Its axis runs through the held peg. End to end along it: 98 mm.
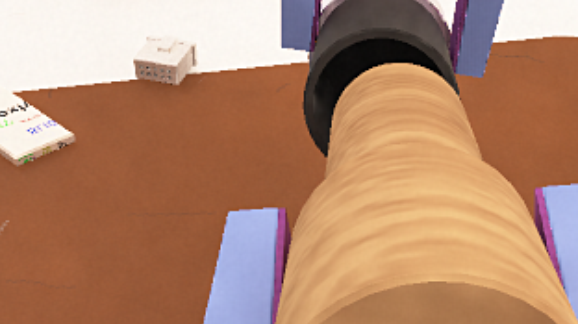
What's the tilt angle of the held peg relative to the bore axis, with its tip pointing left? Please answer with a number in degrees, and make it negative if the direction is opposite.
1
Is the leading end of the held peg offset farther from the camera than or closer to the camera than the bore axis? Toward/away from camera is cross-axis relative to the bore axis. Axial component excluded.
Farther
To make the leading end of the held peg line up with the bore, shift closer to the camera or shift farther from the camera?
Closer
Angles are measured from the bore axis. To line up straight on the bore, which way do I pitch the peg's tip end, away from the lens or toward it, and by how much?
Toward the lens, 2°
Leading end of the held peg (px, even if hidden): (399, 127)
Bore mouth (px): (382, 106)
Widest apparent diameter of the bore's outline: 138 px
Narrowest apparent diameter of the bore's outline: 133 px
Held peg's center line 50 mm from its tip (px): (411, 229)
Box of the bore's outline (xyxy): [312, 38, 450, 172]
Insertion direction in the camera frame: [-0.08, -0.40, 0.91]
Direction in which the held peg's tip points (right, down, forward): [-0.10, -0.36, 0.93]
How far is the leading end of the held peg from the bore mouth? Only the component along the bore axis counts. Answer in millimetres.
Hard to tell from nearly end-on: about 3 to 22 mm. A side view would help.
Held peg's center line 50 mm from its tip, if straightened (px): (406, 244)
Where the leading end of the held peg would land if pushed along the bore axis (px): (398, 113)
